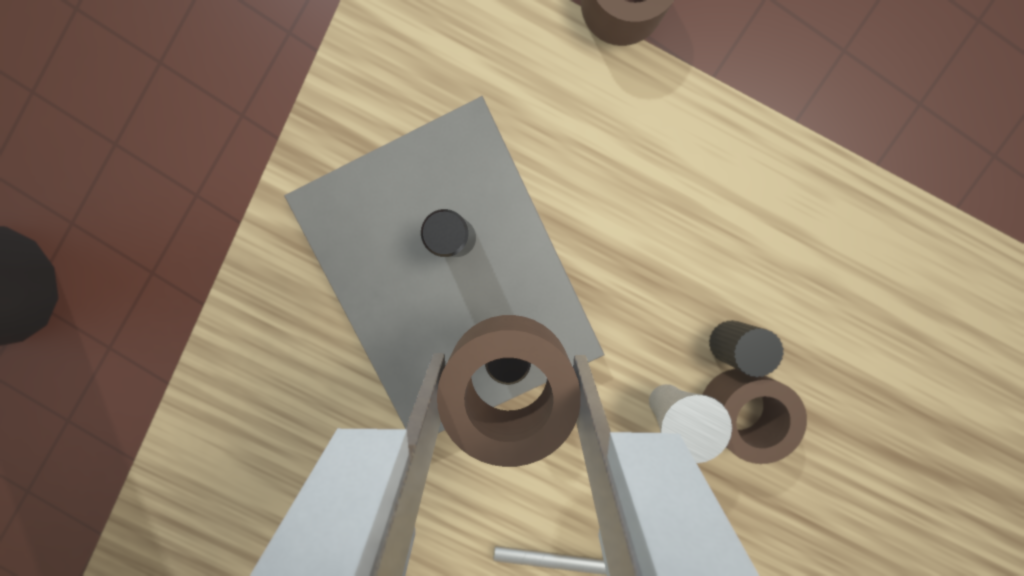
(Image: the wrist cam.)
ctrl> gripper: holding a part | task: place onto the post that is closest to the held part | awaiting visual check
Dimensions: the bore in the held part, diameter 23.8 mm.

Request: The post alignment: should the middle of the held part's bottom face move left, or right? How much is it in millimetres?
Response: left, 0.6 mm
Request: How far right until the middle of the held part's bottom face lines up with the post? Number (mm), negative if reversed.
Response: -0.6
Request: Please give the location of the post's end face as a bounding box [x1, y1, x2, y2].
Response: [487, 342, 528, 382]
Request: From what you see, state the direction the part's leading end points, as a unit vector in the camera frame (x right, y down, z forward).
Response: [0.00, -0.15, 0.99]
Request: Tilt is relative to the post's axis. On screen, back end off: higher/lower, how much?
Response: Lower, 4°
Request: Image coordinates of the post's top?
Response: (507, 362)
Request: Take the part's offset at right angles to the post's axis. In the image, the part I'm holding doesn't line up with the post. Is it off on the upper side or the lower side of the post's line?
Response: upper
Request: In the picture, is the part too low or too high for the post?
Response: It's too high in the picture.
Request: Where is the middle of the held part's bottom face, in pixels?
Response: (509, 374)
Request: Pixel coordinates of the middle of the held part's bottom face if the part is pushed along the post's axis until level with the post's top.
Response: (509, 357)
